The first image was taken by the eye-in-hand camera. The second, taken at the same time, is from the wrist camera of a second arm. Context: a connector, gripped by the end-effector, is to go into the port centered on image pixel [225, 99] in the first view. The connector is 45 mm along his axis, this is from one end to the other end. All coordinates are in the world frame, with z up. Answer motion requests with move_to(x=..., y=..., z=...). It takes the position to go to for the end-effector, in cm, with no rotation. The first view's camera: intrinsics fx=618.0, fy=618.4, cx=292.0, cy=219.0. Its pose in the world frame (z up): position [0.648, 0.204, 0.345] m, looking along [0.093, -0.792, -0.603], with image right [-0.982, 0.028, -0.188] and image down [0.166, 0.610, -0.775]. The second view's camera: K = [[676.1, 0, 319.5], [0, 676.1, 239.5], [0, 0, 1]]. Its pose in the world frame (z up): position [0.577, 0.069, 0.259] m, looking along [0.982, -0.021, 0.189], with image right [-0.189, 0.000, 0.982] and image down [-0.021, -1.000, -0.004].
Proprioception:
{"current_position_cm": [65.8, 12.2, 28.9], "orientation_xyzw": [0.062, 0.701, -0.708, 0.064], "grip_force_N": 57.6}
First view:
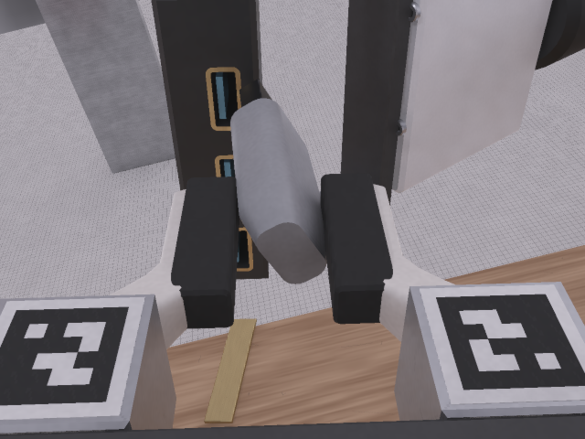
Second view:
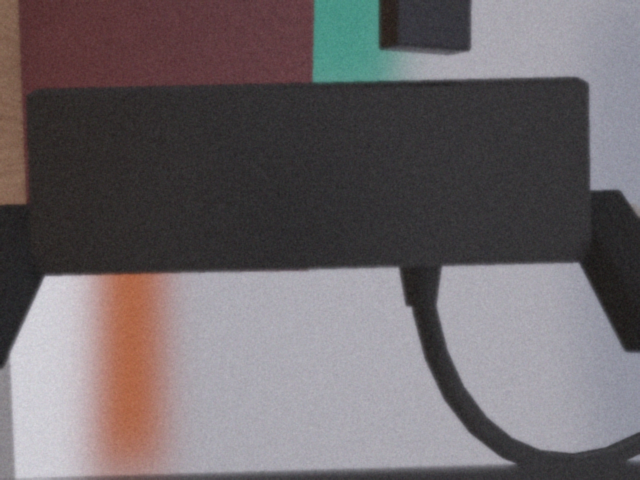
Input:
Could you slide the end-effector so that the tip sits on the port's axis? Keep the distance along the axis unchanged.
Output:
move_to(x=66.6, y=12.2, z=29.0)
